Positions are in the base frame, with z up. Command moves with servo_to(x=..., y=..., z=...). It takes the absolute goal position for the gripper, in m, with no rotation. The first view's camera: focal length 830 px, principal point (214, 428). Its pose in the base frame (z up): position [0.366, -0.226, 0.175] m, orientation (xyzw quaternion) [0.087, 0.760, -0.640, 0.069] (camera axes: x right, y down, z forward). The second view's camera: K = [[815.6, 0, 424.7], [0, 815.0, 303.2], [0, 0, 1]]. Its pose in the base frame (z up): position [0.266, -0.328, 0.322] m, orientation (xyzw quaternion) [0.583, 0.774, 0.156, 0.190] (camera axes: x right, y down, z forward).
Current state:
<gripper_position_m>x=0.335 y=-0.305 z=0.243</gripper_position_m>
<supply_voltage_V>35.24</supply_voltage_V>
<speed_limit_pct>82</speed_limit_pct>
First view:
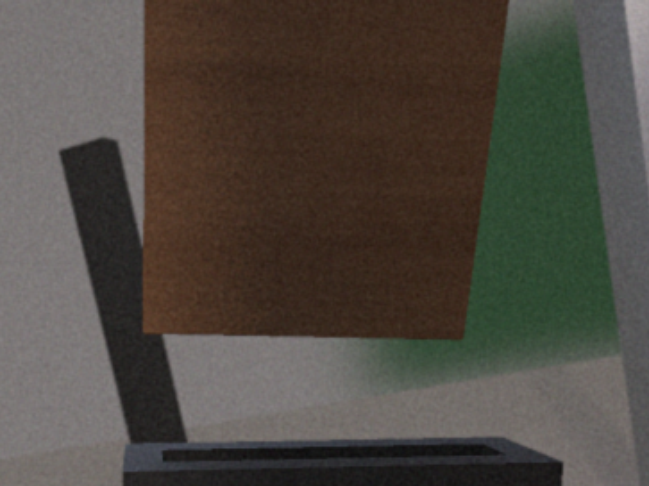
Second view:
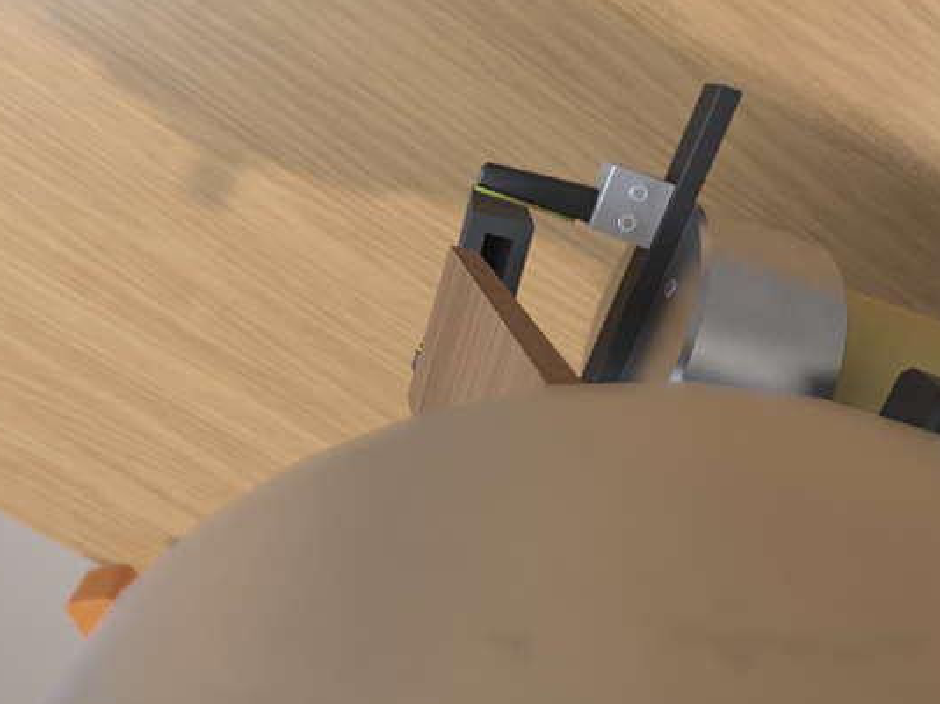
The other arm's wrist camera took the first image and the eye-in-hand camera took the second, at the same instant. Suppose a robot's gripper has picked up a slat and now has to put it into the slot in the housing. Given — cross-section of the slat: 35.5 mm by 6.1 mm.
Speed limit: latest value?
82%

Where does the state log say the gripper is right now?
x=0.335 y=-0.305 z=0.243

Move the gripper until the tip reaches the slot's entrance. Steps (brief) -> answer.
Now at x=0.335 y=-0.305 z=0.243
Move by x=0.001 y=0.008 z=-0.013
x: 0.335 + 0.001 = 0.336
y: -0.305 + 0.008 = -0.297
z: 0.243 - 0.013 = 0.230
So: servo_to(x=0.336, y=-0.297, z=0.230)
